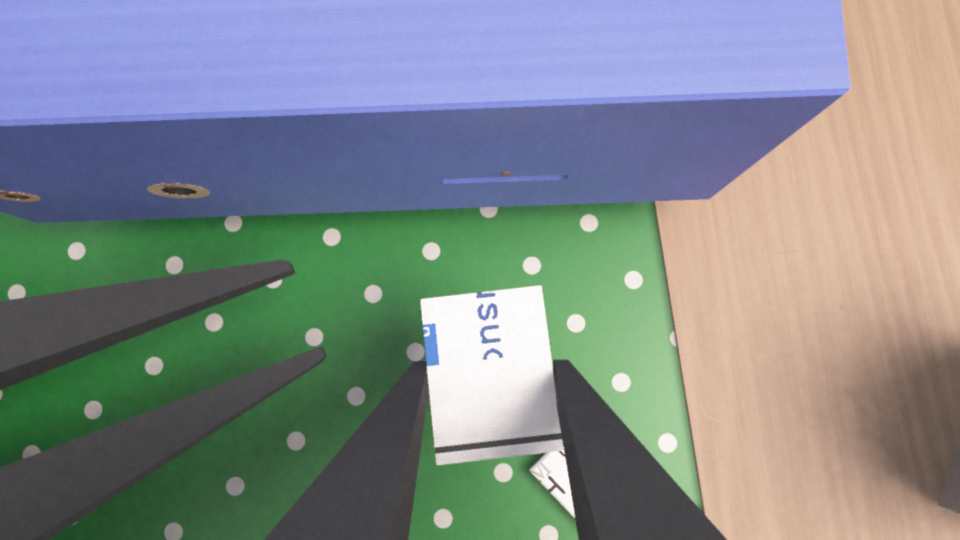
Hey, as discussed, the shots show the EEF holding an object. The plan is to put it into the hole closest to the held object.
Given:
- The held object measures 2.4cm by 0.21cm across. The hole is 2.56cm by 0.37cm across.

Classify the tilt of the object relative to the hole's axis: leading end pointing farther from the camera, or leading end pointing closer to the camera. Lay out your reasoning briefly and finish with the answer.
If it were straight, the object would be seen about 84° from end-on
It's seen about 78° from end-on
Its rear end leans 84 - 78 = 6° closer to the camera, so its leading end points farther from the camera
=> Farther
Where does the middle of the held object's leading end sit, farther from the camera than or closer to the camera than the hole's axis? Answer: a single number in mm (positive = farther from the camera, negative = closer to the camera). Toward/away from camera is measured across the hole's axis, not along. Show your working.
Leading end at (481, 293), hole at (505, 179)
Gap along the axis ≈ 23.3 mm
Pushed straight in, it lands at (477, 179)
Its miss has a component of 1.0 px closer to the camera
Scale that way ≈ 1.3 px/mm
Offset = 1.0 / 1.3 = 0.8 mm
=> -0.8
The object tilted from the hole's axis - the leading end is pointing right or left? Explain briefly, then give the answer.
Leading end at (481, 293)
30 mm back along its center line: (498, 447)
If it were straight, that would be at (486, 447)
The difference has a component of 12.8 px right
At about 5.21 px/mm, that's 12.8 / 5.21 = 2.5 mm
Its rear end leans asin(2.5 / 30) = 5° that way, so its leading end points left
=> Left
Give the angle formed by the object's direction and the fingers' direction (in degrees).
59
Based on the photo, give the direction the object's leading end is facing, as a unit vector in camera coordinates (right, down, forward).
[-0.11, -0.97, 0.23]
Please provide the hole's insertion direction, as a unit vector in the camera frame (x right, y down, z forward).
[-0.03, -0.99, 0.13]
